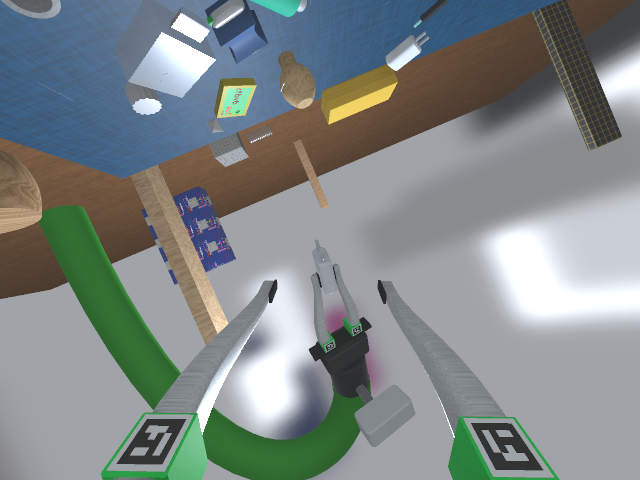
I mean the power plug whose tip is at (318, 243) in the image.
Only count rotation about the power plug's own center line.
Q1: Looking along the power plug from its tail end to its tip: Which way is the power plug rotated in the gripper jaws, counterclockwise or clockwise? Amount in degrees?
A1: 14 degrees counterclockwise
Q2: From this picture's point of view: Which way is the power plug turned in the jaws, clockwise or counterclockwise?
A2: Clockwise
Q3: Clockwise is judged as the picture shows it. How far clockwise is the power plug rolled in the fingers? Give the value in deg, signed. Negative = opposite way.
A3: 14
